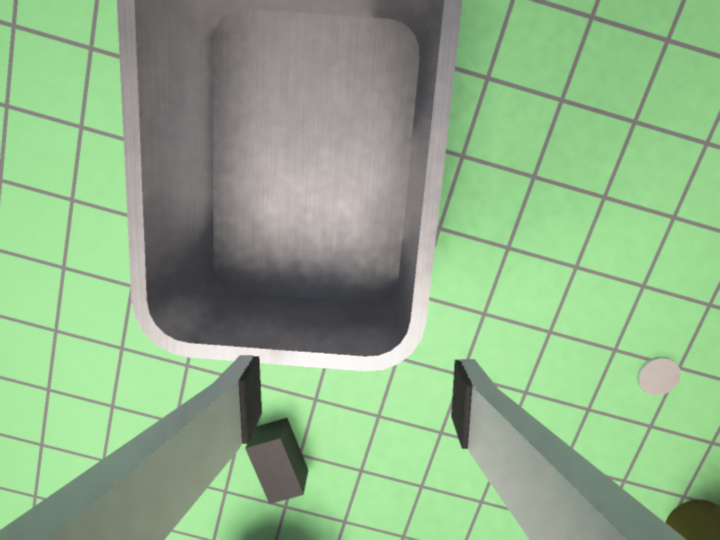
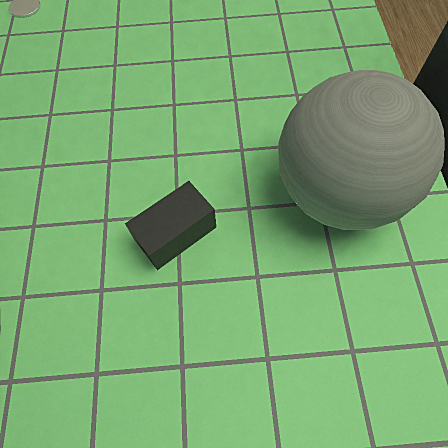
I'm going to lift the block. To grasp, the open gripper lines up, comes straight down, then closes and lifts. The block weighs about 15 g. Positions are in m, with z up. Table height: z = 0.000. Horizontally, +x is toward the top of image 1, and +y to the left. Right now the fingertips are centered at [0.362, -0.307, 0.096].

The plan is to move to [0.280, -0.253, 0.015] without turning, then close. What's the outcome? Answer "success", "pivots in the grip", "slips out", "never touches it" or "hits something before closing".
success

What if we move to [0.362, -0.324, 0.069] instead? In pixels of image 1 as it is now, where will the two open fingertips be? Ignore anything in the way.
[320, 352] and [482, 355]

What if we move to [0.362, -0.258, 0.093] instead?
[123, 379] and [308, 382]
